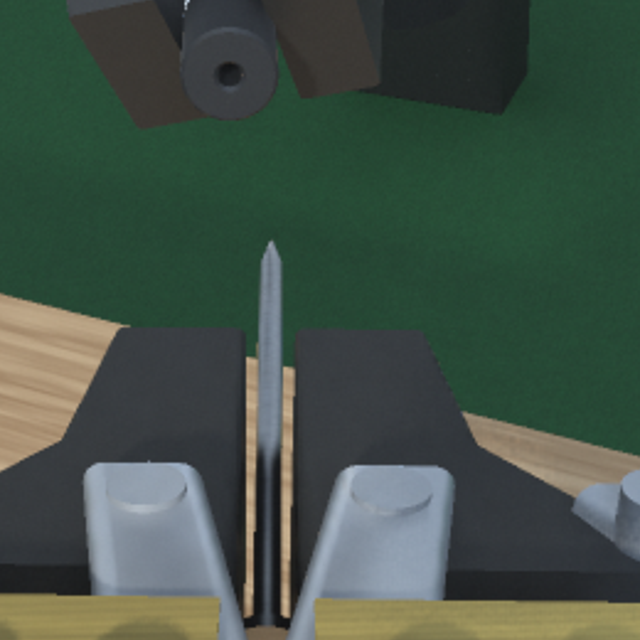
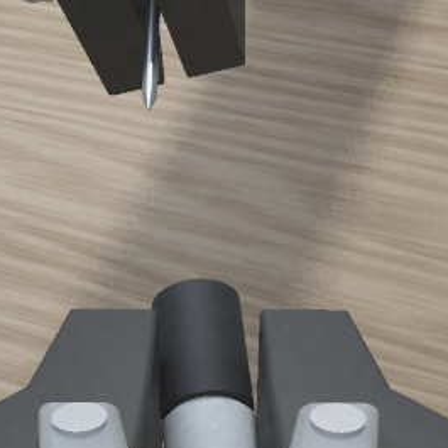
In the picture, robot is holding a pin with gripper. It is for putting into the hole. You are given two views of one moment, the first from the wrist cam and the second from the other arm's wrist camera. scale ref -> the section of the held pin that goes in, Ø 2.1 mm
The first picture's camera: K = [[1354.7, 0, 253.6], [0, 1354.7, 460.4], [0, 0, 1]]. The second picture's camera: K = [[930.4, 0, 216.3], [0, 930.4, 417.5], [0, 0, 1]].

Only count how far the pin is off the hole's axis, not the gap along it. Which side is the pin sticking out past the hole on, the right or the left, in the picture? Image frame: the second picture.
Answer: left

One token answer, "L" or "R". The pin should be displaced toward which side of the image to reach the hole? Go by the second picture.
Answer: R

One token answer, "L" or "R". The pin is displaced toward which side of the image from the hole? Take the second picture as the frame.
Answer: L

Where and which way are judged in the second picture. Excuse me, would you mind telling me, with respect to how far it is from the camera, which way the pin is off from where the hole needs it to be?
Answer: Too far from the camera

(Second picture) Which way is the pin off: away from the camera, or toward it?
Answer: away

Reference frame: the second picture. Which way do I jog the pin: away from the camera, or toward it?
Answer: toward

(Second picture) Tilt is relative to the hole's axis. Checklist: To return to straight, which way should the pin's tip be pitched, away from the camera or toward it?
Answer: The tip should be pitched 12.9° away from the camera.

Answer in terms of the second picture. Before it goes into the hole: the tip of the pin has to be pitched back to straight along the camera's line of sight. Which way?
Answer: Away from the lens

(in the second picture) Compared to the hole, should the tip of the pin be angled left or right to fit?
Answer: Right.

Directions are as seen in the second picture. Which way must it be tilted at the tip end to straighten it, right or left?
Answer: right
